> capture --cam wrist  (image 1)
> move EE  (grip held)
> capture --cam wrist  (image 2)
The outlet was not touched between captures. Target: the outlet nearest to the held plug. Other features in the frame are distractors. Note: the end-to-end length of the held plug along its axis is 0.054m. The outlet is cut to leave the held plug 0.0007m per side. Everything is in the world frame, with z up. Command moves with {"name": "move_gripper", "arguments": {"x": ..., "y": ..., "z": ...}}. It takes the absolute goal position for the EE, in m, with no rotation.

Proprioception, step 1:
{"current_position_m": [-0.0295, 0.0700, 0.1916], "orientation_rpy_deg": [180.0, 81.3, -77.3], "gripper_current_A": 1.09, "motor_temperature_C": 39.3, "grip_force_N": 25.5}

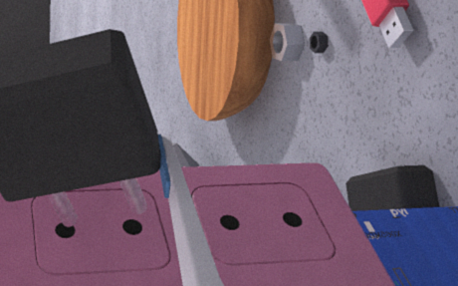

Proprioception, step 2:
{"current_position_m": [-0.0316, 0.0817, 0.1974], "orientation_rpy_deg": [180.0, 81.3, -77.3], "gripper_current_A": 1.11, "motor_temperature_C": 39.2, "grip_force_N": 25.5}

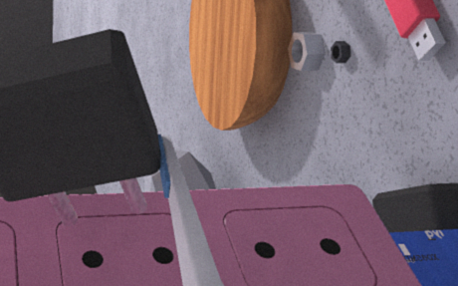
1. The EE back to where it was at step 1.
{"name": "move_gripper", "arguments": {"x": -0.0295, "y": 0.0700, "z": 0.1916}}
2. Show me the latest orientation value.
[180.0, 81.3, -77.3]
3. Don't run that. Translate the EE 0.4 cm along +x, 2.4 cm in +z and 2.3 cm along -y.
{"name": "move_gripper", "arguments": {"x": -0.0276, "y": 0.0587, "z": 0.2214}}
